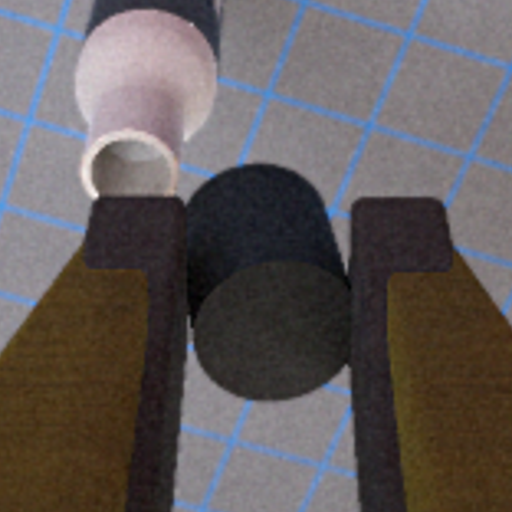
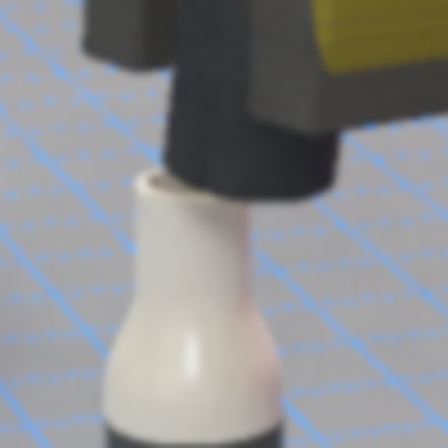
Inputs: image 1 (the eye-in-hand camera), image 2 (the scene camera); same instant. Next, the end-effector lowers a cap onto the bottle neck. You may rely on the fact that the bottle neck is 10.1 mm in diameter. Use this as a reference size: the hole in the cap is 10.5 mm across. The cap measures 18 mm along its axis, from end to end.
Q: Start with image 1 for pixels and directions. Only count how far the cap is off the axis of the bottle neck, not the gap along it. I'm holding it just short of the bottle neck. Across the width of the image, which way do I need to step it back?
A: To the left.

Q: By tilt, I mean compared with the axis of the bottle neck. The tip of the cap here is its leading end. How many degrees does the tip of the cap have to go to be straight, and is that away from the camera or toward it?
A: 3°, toward the camera

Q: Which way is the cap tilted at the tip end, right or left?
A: Left

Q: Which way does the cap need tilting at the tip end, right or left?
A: Right

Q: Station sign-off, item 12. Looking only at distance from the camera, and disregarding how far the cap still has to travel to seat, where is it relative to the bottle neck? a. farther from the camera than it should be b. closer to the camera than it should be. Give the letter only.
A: a

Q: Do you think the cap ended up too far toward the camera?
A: No

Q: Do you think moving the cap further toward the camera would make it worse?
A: No
